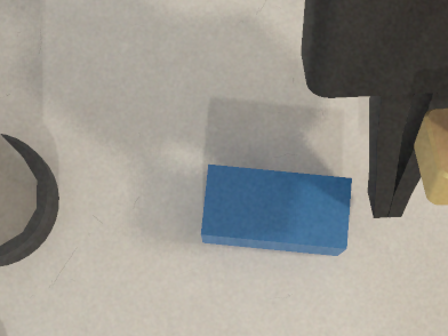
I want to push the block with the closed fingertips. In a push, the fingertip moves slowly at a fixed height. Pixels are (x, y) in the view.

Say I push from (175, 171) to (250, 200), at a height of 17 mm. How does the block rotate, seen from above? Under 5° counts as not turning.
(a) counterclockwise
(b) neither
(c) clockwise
b
